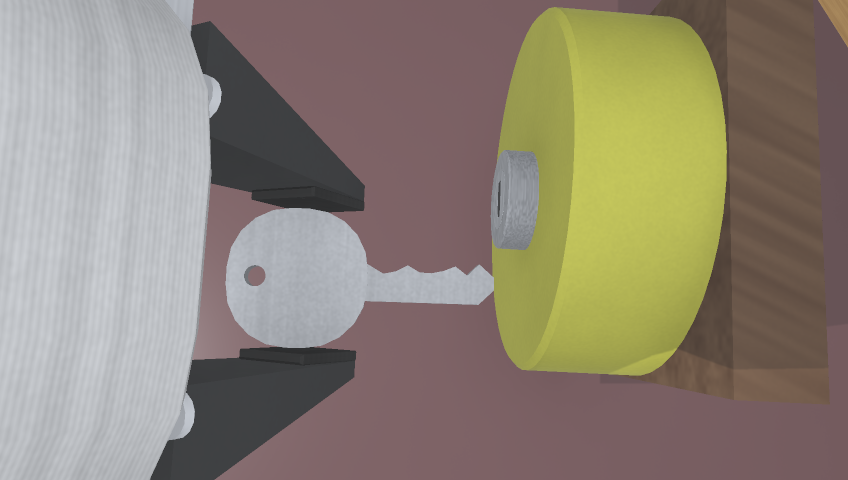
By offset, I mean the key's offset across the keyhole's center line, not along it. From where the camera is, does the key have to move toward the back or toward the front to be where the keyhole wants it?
back

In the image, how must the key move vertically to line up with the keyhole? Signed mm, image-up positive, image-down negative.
+18.4 mm

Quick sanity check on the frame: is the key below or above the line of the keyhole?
Below

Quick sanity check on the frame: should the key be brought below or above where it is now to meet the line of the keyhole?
Above
